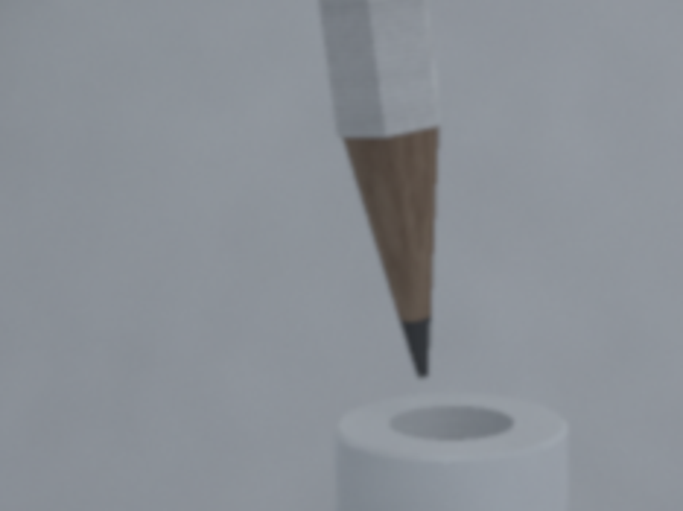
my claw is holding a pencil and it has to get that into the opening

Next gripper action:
Tilt the pencil's back end 7° to the right and 5° further from the camera, pivoting on its leading end. Move the pencil 2.6 mm to the right. Then slide it straight in.

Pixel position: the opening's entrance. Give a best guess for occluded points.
(451,422)

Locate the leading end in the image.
(422,376)

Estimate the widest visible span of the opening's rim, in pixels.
125 px

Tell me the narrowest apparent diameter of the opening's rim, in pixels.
35 px

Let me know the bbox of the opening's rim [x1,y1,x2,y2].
[389, 405, 513, 440]

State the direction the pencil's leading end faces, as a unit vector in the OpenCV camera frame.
[0.10, 0.96, 0.26]

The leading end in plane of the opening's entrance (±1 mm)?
No

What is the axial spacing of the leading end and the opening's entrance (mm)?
4.1 mm

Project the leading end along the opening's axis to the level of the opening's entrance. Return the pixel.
(422,421)

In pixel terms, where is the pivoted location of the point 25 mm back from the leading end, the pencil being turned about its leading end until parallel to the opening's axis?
(422,92)

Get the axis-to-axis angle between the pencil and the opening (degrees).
8°
